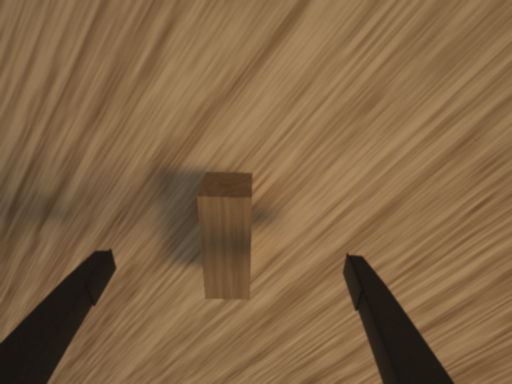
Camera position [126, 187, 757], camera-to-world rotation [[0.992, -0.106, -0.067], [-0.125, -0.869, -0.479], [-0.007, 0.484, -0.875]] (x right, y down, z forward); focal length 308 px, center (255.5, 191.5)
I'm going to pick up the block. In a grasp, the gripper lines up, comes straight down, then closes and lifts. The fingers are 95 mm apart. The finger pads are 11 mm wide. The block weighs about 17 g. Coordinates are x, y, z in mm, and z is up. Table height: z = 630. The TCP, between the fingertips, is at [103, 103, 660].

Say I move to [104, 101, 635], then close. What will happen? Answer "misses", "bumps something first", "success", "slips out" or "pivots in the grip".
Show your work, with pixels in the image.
Open fingertips: [138, 227] and [333, 230]
Their height above the table: 5 mm
Way in: clear.
The fingers overlap it by 18 mm from their tips.
Width at the pads: 21 mm
Once gripped, the pads press on it head-on.
Weight: about 17 g
Center of mass: [228, 237], 1 mm horizontally from the middle of where it's gripped
The pads can hold that.
Answer: success

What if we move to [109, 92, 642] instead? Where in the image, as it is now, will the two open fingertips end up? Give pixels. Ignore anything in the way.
[148, 251] and [347, 254]

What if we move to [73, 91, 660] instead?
[57, 285] and [274, 290]

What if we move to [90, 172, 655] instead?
[7, 89] and [302, 95]
